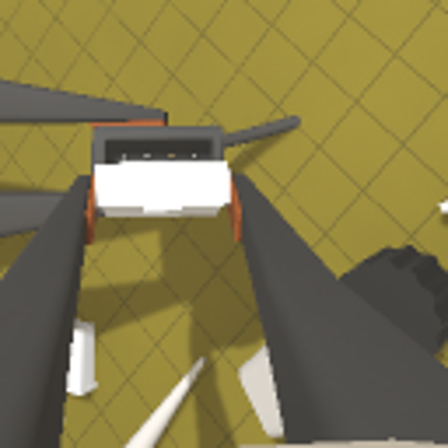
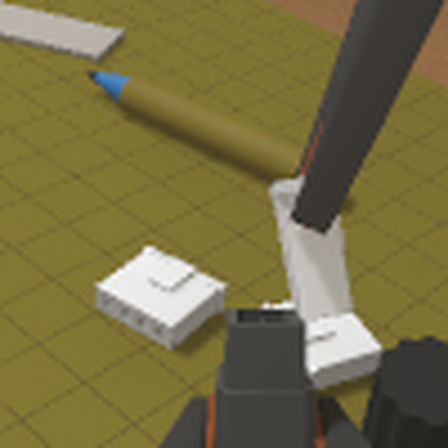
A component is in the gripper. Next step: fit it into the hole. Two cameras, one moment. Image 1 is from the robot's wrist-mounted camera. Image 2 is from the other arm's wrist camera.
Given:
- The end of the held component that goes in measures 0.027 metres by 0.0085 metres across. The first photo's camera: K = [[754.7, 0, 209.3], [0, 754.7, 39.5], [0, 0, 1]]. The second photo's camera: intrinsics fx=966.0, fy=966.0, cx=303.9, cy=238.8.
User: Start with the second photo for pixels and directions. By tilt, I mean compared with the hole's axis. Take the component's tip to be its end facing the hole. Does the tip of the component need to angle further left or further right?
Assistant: Further left

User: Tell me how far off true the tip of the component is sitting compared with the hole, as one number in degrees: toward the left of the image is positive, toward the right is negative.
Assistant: -11°

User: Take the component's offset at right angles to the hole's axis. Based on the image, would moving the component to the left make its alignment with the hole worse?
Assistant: No

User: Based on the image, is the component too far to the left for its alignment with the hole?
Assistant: No
